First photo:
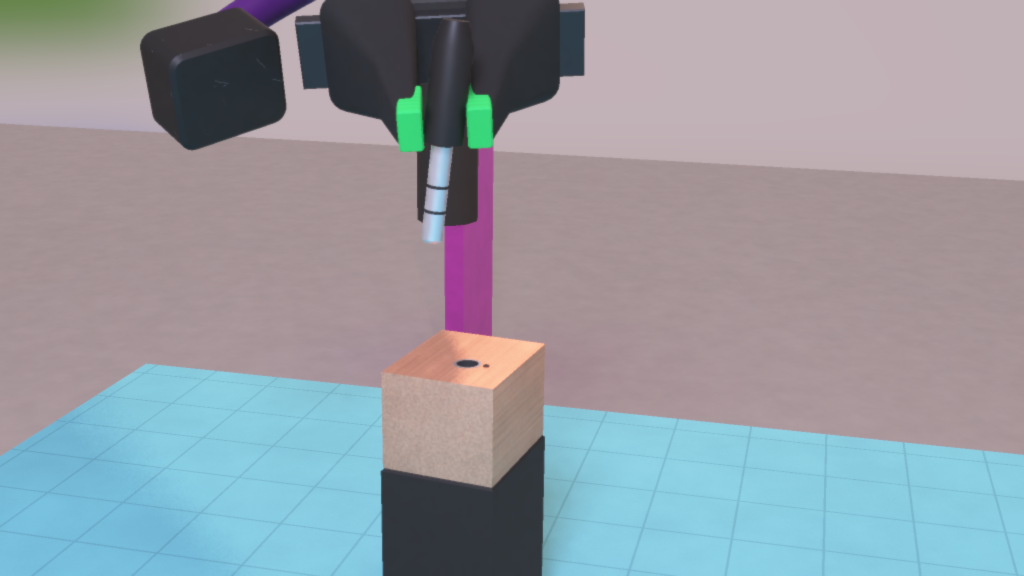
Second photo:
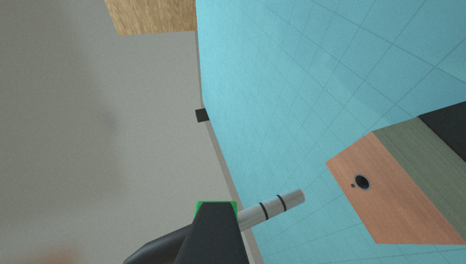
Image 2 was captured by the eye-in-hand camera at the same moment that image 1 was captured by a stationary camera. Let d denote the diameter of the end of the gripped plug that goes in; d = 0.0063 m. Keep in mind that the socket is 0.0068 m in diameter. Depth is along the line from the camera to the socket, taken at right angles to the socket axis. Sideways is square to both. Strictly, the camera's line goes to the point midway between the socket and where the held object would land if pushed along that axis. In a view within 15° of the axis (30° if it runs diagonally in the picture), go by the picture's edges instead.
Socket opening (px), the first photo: [467, 363]
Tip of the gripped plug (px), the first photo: [431, 241]
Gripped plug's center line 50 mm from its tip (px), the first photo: [450, 73]
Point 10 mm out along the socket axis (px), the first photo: [467, 332]
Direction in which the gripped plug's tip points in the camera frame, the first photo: [-0.12, 0.96, 0.27]
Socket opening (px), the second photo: [362, 182]
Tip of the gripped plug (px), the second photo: [301, 193]
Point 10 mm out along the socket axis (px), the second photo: [346, 188]
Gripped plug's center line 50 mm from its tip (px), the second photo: [175, 251]
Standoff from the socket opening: 38 mm
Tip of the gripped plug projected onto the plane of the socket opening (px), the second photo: [371, 166]
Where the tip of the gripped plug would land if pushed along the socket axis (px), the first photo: [432, 363]
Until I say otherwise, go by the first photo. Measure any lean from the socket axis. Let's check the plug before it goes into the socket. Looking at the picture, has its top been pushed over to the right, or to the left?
Right
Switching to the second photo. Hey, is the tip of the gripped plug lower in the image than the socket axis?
No
